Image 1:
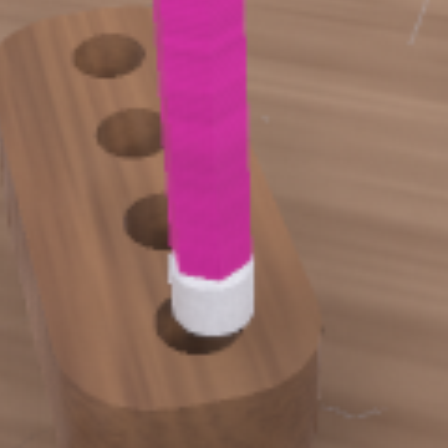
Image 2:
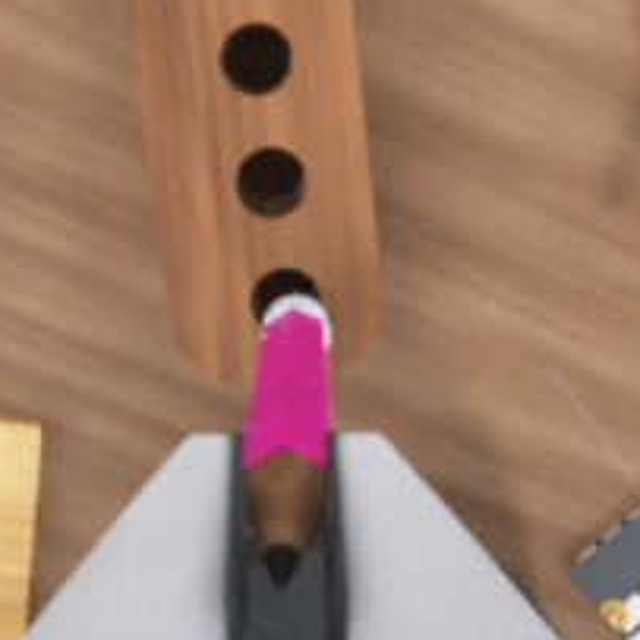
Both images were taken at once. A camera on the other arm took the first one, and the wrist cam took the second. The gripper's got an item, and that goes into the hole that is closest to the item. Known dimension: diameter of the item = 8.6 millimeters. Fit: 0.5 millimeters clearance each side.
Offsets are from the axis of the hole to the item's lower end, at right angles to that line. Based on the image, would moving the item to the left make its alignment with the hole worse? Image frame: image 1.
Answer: No

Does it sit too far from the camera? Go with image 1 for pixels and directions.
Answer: No.

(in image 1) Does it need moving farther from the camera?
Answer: Yes.

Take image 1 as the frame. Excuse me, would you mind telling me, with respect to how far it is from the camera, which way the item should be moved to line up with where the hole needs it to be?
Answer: Farther from the camera

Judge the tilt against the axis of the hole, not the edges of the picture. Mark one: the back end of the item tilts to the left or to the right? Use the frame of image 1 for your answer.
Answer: left

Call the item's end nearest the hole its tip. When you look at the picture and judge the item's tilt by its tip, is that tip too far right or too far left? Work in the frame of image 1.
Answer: The tip is too far right.
